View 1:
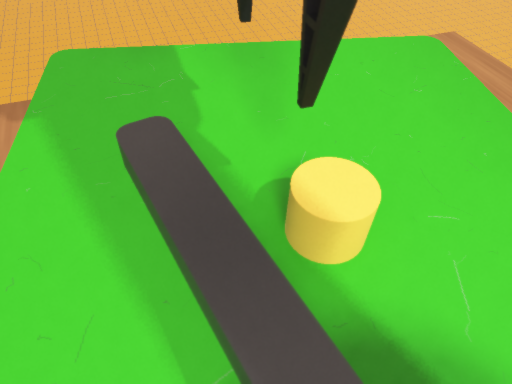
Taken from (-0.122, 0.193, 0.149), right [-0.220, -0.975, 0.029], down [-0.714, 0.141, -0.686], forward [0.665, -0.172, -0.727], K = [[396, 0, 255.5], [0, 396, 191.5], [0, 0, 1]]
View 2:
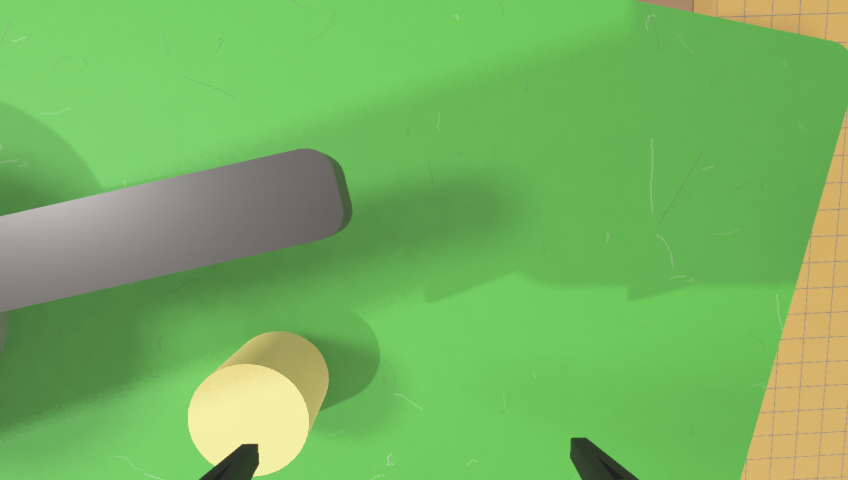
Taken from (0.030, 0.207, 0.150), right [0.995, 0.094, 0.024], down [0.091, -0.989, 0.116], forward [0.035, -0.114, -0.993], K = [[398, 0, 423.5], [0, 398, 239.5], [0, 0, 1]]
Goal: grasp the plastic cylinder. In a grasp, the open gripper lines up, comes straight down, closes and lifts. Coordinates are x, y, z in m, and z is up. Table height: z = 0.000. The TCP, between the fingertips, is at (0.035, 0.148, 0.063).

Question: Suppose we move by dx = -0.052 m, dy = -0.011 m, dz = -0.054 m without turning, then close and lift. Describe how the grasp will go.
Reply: It's held firmly, and lifts cleanly.

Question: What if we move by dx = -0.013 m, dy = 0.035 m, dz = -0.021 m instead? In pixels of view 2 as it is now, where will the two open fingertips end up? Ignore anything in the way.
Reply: (247, 281) and (512, 278)

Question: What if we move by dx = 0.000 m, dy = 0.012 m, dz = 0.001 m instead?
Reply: (260, 408) and (578, 403)

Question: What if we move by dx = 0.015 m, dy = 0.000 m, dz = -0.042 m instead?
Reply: (350, 375) and (565, 372)

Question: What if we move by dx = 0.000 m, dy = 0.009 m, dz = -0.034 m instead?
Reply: (301, 356) and (533, 353)

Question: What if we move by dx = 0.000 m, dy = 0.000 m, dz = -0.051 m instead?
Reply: (314, 361) and (515, 358)
